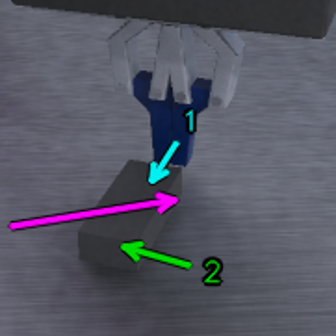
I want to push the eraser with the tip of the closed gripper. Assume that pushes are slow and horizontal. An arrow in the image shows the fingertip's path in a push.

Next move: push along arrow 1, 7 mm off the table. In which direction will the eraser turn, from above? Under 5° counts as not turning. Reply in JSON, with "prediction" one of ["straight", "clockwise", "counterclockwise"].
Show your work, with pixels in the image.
The push goes from (176, 143) to (152, 180).
In the image, it goes mostly down.
The center of mass is at (133, 211).
The push's line passes through the center of mass.
Pushing down, through the center of mass, slides it with almost no turn.
Answer: {"prediction": "straight"}
